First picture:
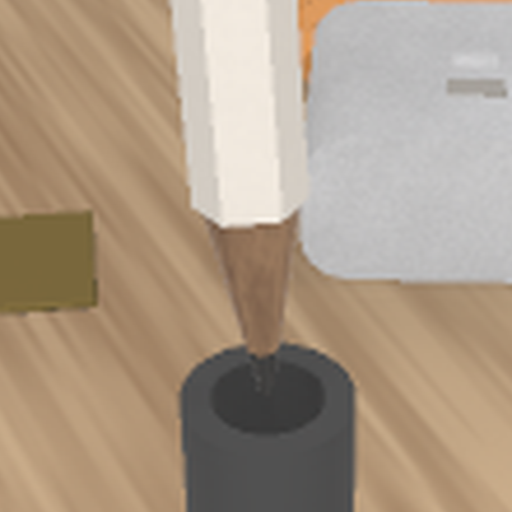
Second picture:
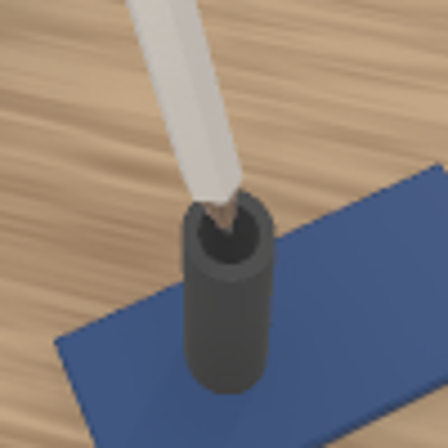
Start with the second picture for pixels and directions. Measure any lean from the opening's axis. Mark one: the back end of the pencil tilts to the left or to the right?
left
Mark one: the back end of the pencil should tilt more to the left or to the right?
right
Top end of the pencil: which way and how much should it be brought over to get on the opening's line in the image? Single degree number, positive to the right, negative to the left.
9°
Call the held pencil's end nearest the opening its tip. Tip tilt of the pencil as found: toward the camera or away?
As found, the tip is tilted 2° toward the camera.
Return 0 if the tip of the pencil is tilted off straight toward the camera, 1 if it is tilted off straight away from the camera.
0
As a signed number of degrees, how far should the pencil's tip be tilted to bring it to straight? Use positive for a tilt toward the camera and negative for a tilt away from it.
-2°
